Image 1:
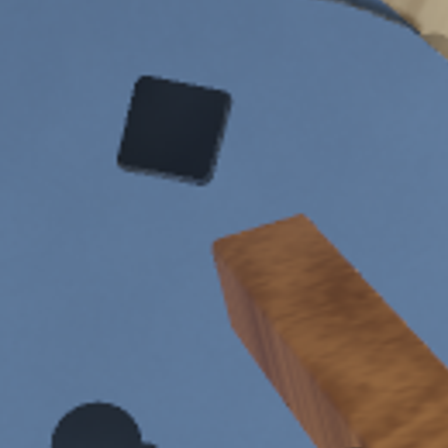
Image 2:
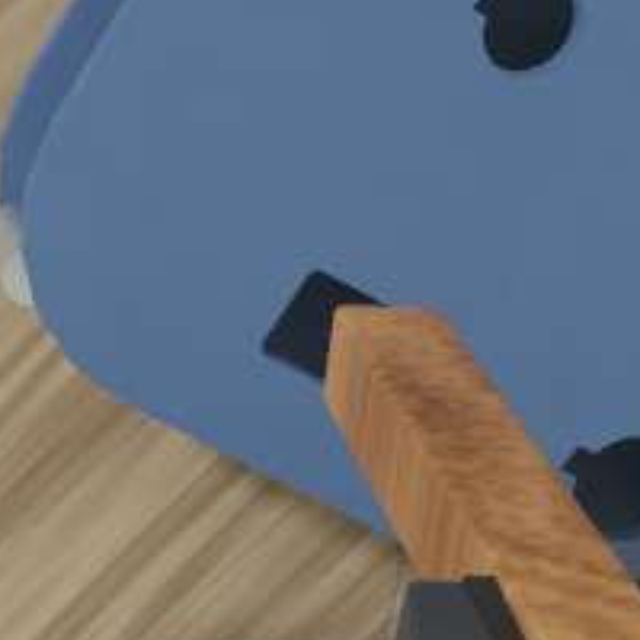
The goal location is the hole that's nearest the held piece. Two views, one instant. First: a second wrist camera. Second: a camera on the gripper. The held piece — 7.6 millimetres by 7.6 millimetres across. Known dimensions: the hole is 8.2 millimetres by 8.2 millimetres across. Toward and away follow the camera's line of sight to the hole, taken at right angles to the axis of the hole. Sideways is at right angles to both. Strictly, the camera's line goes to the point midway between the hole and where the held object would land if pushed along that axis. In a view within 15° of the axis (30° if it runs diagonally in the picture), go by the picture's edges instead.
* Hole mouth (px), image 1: [174, 131]
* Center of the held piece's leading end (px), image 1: [269, 273]
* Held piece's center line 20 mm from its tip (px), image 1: [339, 358]
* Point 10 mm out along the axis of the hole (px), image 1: [191, 164]
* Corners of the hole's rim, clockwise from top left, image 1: [137, 73], [234, 93], [210, 187], [114, 169]
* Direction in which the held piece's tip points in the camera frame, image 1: [-0.12, -0.28, 0.95]
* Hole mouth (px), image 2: [326, 330]
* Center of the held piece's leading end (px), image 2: [381, 355]
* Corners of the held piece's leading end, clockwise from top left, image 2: [335, 305], [442, 307], [426, 405], [321, 402]
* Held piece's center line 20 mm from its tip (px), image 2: [453, 471]
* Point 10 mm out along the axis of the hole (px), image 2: [362, 376]
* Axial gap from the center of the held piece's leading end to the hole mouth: 21.5 mm
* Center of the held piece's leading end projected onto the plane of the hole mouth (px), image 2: [301, 258]
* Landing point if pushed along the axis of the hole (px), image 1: [225, 192]
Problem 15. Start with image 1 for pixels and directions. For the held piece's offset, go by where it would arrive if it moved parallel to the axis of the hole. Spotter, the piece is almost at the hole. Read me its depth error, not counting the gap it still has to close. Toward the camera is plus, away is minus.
-6.8 mm
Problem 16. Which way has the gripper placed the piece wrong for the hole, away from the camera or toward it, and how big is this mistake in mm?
Away from the camera, 6.8 mm.
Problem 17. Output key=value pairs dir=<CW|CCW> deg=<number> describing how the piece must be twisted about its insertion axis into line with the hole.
dir=CW deg=28
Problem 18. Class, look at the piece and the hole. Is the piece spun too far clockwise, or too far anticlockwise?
anticlockwise
